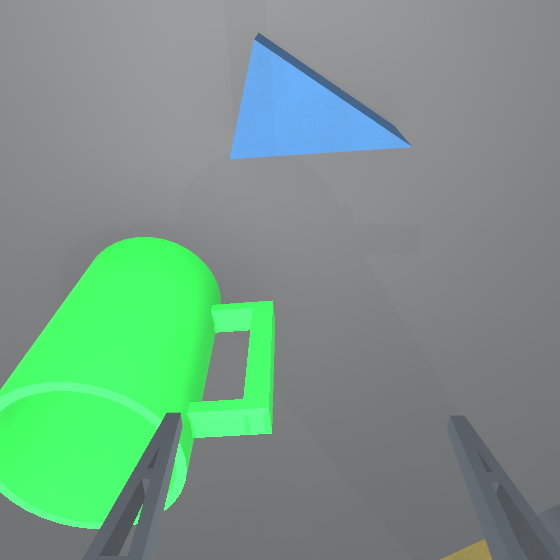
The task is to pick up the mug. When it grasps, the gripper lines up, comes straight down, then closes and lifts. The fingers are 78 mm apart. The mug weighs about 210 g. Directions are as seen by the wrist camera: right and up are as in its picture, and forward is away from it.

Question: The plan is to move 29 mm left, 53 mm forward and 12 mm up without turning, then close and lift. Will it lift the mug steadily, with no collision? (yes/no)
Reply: yes
